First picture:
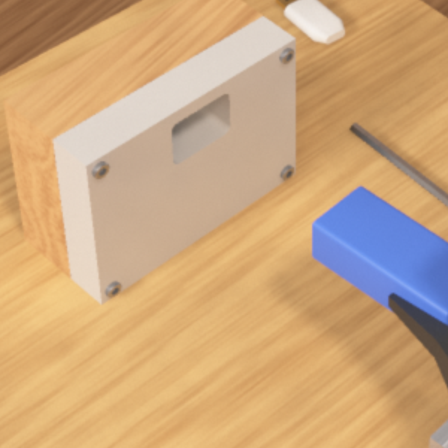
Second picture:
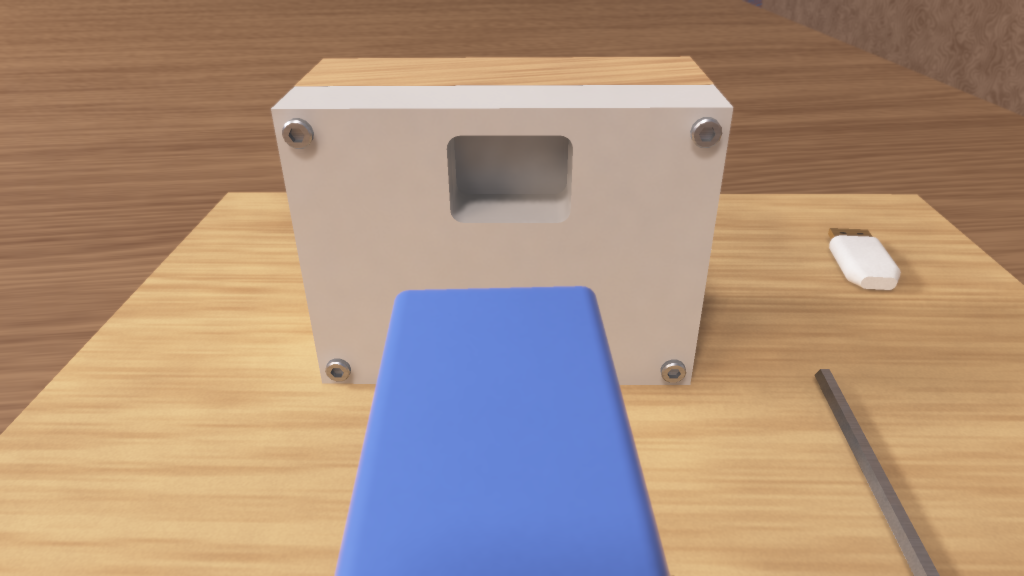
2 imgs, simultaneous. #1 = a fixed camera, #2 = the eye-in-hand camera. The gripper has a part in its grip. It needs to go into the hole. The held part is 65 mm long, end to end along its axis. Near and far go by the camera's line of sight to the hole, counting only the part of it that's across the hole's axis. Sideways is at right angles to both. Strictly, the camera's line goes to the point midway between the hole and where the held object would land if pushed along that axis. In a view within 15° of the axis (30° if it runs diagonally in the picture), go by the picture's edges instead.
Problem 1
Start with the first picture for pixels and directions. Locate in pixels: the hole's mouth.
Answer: [201, 128]

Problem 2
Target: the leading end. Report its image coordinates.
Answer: [336, 220]

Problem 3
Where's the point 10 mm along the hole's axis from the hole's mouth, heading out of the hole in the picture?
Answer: [218, 141]

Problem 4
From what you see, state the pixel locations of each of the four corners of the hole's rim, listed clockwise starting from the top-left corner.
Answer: [171, 126], [229, 90], [230, 131], [173, 167]

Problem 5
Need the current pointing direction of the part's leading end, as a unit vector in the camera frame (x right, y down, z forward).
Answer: [-0.80, -0.45, 0.40]

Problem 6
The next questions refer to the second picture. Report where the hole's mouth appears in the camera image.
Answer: [510, 180]

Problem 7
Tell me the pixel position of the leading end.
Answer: [496, 346]

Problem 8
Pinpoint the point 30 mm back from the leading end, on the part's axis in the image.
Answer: [500, 513]

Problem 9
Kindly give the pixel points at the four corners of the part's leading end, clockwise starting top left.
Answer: [399, 292], [590, 287], [584, 396], [410, 401]

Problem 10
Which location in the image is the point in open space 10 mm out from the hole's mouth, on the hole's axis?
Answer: [509, 197]

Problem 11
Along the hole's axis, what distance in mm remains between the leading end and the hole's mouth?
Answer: 75.7 mm

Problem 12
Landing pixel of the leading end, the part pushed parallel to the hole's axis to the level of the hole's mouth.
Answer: [508, 156]

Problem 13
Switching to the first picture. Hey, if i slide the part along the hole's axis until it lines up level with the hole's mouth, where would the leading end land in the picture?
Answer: [200, 118]

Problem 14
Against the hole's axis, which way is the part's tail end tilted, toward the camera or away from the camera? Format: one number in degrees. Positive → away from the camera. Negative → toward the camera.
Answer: +0.9

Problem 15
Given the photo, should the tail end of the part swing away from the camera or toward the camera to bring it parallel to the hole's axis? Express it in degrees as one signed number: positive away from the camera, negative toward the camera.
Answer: -0.9

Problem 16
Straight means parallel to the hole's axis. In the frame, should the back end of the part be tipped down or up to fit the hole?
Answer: down

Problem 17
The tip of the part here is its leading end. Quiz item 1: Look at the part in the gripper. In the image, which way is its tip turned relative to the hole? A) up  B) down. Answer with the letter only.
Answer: B

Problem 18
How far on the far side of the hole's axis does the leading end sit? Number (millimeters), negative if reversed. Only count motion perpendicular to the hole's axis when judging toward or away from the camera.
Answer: -5.2

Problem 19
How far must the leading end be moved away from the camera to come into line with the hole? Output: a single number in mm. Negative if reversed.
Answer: +5.2

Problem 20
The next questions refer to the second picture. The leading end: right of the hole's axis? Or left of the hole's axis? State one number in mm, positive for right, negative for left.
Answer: -0.8

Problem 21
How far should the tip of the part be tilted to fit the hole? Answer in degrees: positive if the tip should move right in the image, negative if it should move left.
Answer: +2.7°

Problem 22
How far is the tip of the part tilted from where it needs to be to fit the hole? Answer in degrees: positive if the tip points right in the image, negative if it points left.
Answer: -2.7°
